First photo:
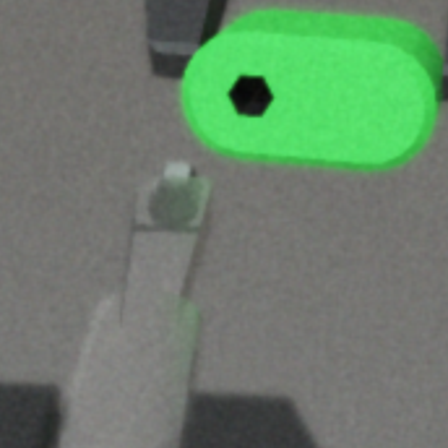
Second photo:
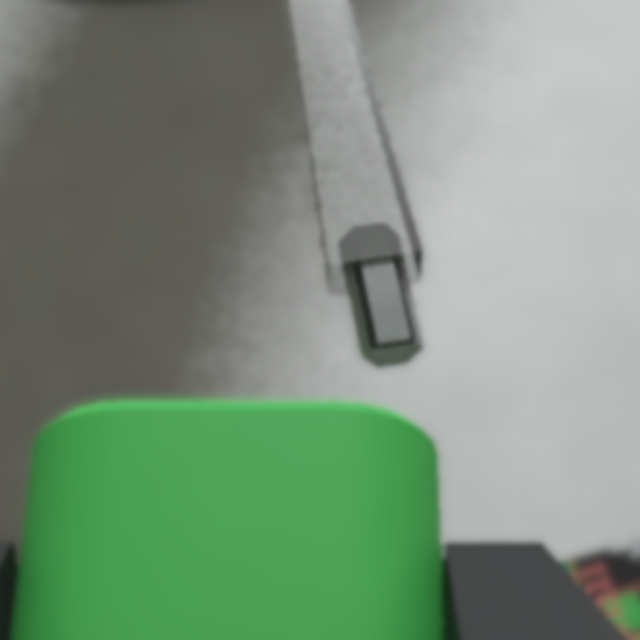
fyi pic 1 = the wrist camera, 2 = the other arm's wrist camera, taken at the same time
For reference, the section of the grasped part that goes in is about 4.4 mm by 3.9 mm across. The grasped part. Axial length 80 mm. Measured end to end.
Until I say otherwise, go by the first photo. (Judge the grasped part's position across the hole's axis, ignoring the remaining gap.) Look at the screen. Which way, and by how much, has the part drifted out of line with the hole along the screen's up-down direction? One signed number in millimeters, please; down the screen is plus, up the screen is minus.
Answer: +6.4 mm
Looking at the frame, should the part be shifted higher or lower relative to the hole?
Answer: Higher
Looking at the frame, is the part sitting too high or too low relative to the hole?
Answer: Too low
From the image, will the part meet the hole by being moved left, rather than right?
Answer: No
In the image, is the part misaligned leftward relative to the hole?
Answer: Yes
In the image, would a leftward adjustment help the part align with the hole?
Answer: No
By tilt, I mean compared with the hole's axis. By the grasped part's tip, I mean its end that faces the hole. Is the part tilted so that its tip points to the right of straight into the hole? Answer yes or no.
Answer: no
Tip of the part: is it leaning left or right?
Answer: Left.
